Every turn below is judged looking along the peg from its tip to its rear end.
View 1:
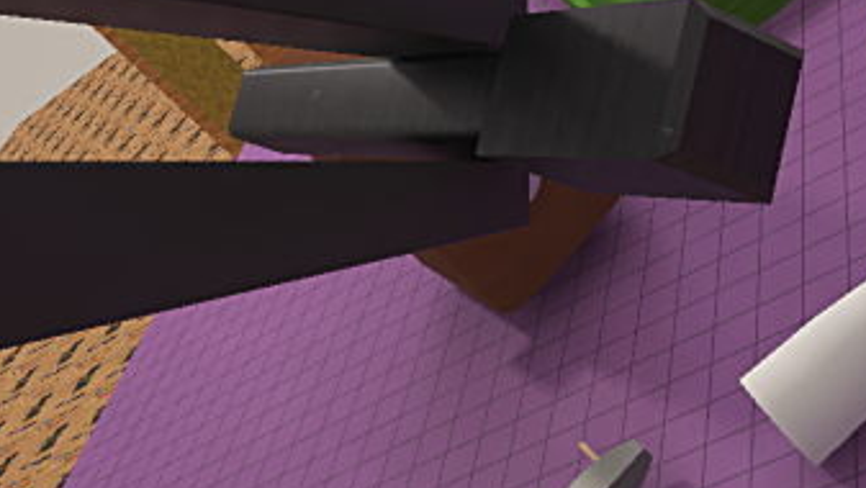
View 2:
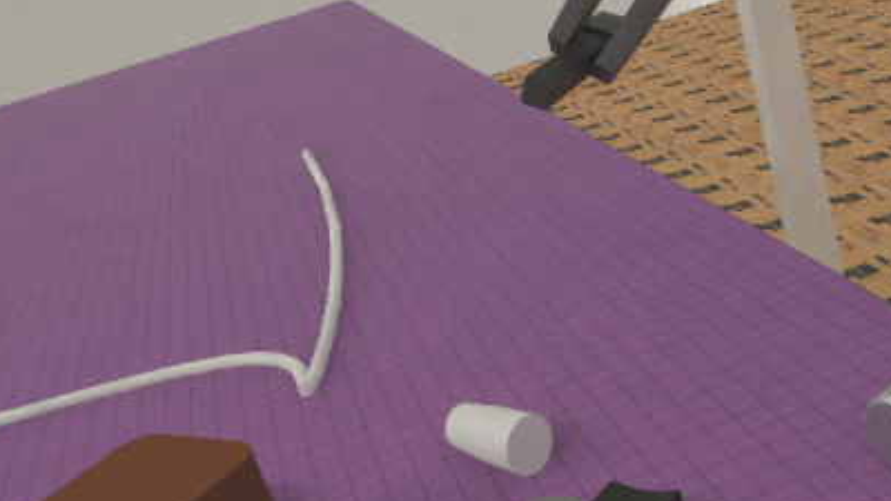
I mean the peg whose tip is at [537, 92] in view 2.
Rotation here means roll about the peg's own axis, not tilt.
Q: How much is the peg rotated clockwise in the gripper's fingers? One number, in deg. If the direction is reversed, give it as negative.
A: -16
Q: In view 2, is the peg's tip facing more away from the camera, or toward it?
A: Toward
